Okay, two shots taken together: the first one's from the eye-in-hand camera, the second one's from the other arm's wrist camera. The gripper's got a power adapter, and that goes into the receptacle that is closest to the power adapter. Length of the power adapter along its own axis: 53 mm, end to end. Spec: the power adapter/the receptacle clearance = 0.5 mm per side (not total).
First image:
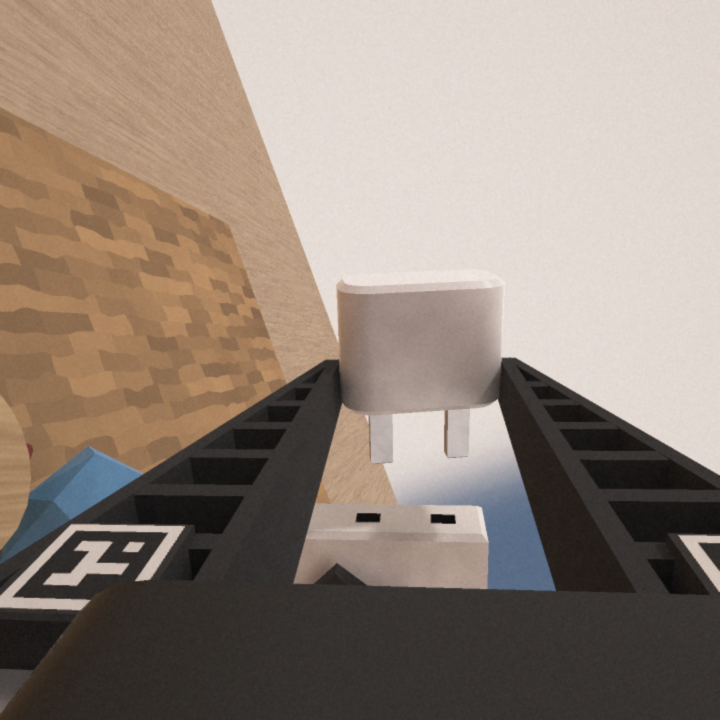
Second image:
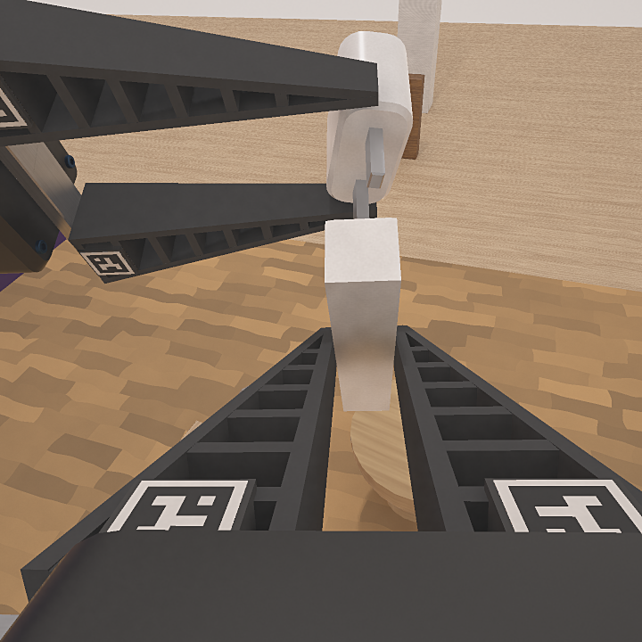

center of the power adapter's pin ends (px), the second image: (368, 207)
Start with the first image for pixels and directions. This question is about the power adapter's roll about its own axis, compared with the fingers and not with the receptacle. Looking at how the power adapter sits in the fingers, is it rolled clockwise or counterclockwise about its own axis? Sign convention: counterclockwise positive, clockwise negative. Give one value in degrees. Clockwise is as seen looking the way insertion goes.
+12
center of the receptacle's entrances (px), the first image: (405, 518)
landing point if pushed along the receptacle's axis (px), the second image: (370, 257)
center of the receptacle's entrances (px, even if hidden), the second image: (361, 266)
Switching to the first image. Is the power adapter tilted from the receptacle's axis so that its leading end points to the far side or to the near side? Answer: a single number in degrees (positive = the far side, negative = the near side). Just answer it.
0
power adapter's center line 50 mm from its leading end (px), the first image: (419, 287)
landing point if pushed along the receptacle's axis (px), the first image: (419, 513)
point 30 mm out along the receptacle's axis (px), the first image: (403, 424)
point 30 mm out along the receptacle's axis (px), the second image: (359, 187)
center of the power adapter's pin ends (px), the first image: (418, 458)
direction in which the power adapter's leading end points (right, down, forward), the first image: [0.03, 0.96, 0.29]
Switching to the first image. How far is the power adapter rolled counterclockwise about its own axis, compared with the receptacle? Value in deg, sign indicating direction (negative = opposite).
+12
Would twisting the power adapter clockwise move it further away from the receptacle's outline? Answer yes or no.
No
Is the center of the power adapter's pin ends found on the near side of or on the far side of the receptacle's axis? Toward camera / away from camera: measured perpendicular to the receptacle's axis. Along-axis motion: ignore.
far side
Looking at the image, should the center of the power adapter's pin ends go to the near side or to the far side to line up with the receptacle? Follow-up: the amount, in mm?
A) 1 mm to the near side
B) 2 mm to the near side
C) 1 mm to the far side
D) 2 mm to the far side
B
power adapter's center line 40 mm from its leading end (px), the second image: (364, 113)
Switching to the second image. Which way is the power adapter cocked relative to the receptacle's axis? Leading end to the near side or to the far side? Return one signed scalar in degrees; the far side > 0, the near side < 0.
+1
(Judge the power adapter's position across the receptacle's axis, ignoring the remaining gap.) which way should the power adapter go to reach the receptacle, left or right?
left
